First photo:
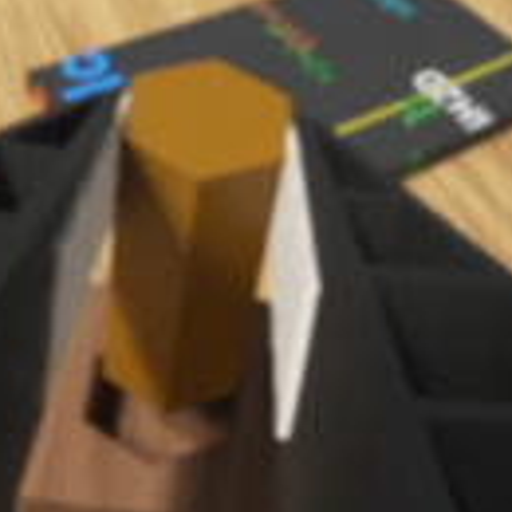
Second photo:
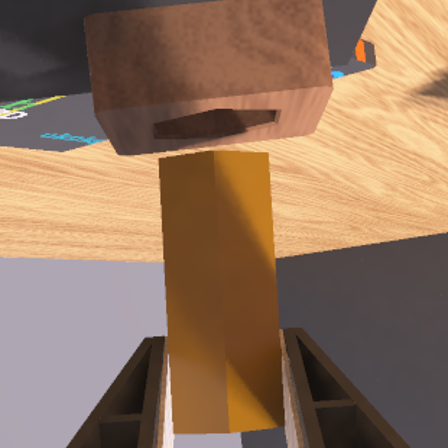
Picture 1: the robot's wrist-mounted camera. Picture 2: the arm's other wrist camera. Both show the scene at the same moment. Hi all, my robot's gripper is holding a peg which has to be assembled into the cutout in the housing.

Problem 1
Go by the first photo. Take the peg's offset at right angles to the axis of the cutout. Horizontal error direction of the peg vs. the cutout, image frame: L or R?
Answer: R
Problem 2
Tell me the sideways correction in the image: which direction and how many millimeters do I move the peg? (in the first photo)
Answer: Left, 1.2 mm
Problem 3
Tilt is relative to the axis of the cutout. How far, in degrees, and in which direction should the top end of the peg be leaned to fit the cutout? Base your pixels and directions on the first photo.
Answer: 3.7° to the left
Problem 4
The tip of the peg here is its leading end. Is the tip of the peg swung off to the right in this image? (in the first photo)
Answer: No.
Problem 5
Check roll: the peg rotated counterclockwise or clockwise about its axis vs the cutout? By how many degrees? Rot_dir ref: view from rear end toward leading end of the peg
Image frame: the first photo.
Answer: 0.0°
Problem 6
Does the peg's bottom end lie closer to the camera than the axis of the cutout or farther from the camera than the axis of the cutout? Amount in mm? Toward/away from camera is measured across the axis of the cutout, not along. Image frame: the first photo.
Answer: Farther, 2.7 mm
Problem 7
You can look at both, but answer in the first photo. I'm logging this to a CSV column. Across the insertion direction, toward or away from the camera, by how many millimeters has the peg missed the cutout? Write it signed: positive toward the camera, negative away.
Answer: -2.7
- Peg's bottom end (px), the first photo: [173, 354]
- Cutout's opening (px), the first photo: [162, 393]
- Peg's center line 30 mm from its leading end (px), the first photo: [197, 184]
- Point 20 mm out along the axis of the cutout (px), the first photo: [164, 293]
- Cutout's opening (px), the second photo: [216, 124]
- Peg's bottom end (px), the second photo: [213, 160]
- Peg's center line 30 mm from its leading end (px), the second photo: [225, 362]
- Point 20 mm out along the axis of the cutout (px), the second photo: [232, 259]
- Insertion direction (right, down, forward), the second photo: [-0.13, -0.99, 0.07]
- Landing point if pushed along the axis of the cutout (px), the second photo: [210, 129]
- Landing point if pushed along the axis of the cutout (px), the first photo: [172, 376]
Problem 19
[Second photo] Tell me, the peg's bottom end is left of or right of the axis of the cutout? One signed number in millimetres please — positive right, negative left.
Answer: -1.0
